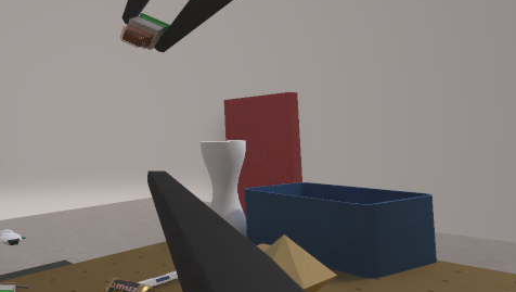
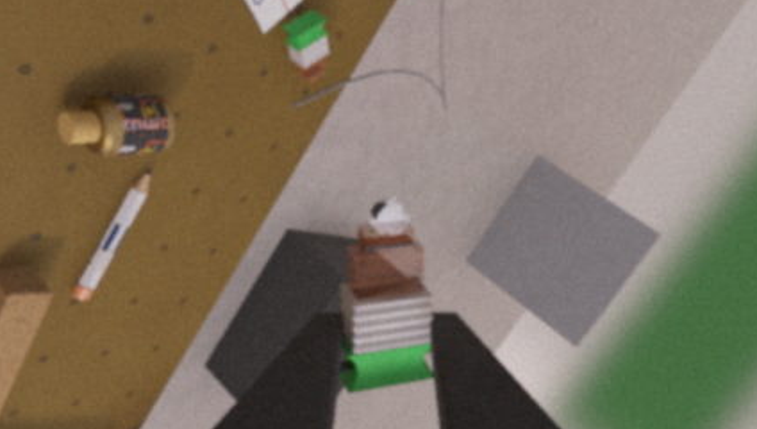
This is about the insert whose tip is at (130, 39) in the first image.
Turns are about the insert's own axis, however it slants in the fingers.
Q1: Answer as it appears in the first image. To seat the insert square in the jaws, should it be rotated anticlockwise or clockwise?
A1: Clockwise
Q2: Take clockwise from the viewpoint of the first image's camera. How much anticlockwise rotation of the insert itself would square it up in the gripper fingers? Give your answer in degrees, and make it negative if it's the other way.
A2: -16
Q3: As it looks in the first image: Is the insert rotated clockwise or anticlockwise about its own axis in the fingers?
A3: Anticlockwise
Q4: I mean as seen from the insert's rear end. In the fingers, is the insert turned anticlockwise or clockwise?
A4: Clockwise
